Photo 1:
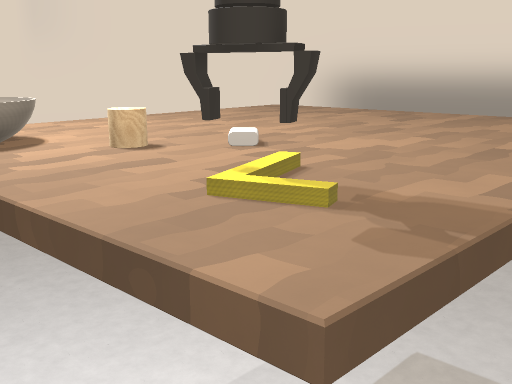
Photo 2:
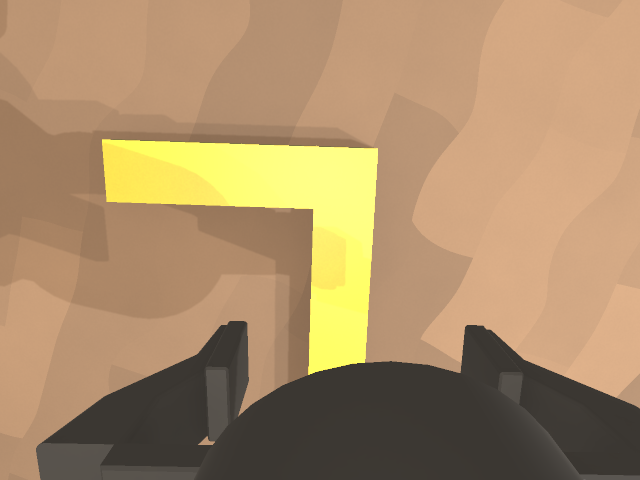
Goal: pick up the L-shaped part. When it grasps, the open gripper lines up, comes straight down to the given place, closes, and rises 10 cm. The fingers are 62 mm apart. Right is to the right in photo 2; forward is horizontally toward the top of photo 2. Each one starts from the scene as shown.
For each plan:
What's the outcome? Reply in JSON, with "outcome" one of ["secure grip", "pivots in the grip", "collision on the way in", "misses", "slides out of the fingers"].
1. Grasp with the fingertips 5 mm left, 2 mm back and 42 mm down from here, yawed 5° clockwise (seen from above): {"outcome": "secure grip"}
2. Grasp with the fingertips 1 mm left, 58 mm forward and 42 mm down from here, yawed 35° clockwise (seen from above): {"outcome": "slides out of the fingers"}
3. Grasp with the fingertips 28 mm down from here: {"outcome": "misses"}
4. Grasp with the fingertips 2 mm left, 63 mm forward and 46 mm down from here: {"outcome": "collision on the way in"}
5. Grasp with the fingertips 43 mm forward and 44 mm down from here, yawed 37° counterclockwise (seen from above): {"outcome": "secure grip"}
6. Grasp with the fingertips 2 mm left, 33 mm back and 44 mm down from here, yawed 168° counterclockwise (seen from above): {"outcome": "secure grip"}
